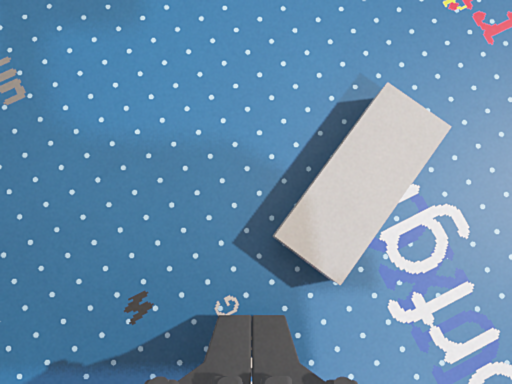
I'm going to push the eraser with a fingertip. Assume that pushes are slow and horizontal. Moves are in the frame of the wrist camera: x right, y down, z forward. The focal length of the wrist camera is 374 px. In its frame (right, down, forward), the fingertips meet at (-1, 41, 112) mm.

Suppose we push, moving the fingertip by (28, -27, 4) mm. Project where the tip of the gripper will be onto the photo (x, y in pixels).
(340, 239)

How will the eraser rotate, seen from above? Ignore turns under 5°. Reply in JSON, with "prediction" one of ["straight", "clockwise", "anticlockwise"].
{"prediction": "anticlockwise"}

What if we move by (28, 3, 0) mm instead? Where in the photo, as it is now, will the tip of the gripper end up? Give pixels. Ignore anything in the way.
(345, 338)
